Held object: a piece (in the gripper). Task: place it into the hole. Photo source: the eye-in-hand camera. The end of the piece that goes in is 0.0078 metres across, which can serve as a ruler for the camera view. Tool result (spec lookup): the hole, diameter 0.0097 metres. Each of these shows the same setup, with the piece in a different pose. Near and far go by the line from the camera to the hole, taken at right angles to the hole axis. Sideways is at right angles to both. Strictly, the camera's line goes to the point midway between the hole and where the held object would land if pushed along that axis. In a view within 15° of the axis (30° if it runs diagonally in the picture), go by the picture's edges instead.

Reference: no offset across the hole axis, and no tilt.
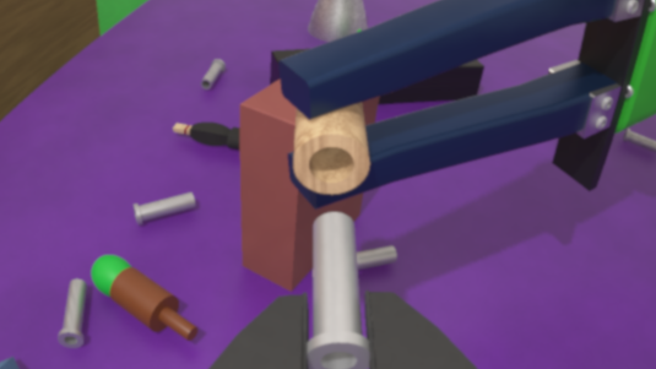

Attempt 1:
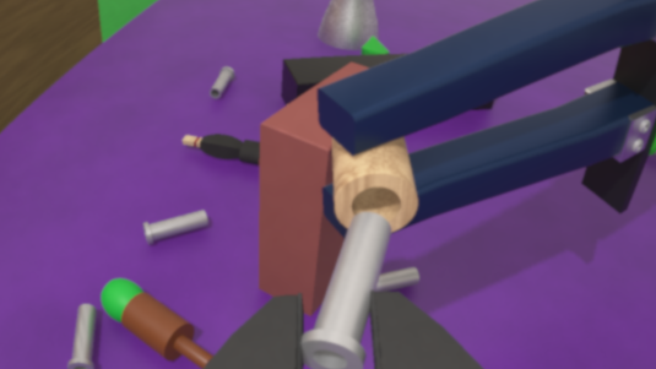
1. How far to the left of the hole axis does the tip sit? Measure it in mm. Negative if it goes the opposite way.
1.5

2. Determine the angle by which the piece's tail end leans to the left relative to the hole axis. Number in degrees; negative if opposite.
16

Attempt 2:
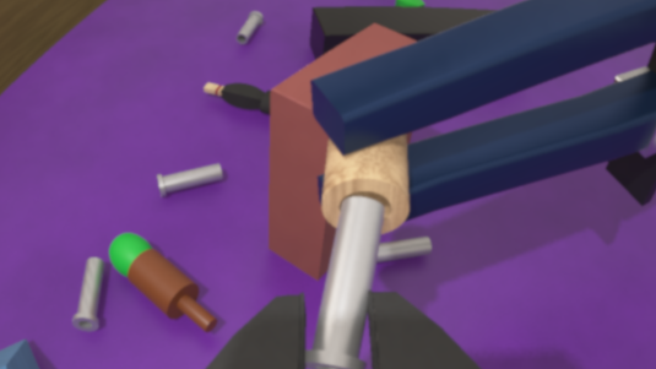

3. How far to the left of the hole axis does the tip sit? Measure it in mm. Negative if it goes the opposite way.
0.3

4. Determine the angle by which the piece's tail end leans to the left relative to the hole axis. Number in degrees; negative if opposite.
8

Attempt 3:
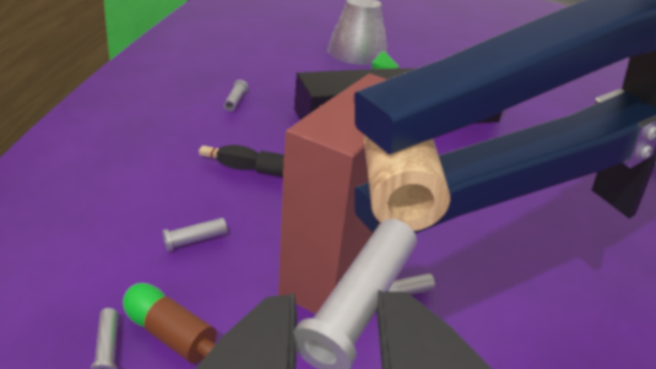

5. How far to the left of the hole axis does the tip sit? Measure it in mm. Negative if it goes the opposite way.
3.8

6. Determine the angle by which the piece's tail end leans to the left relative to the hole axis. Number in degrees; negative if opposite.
29

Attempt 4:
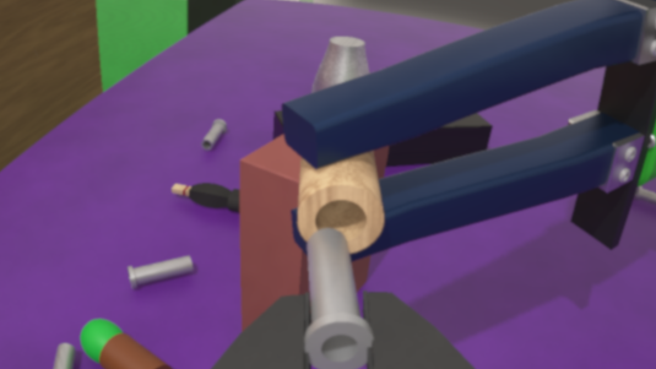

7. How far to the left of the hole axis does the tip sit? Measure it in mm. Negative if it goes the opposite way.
2.7

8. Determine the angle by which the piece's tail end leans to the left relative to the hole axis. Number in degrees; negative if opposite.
-3

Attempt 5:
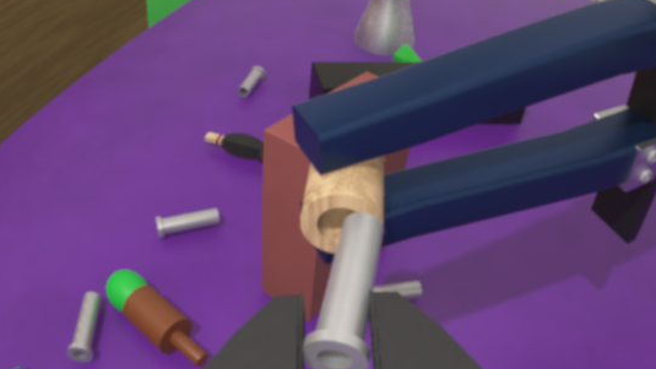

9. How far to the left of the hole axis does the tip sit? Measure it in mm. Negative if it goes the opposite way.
-4.2

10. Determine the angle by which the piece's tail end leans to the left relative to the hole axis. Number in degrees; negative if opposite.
6

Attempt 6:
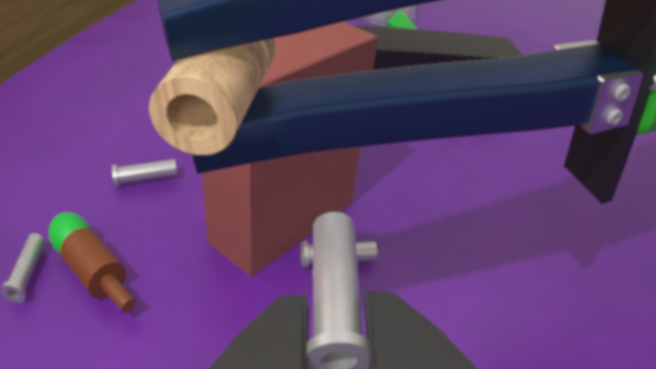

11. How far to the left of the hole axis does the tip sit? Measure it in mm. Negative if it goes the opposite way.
-31.0

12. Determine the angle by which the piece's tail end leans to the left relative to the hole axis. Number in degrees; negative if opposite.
-9
